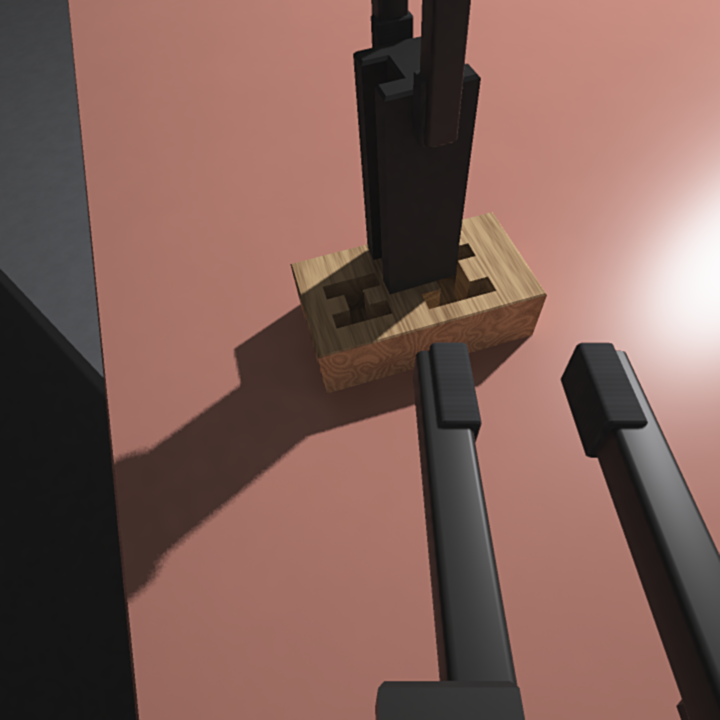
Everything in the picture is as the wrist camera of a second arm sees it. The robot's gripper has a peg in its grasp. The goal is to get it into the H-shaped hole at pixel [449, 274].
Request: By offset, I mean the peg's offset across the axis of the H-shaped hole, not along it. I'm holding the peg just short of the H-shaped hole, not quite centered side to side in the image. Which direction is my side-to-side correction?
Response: Rightward.

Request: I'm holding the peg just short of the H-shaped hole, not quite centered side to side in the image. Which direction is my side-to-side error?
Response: Leftward.

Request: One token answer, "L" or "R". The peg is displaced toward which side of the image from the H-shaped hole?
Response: L

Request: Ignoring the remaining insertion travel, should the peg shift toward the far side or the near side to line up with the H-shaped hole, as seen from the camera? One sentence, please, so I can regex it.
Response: It should shift toward the near side.
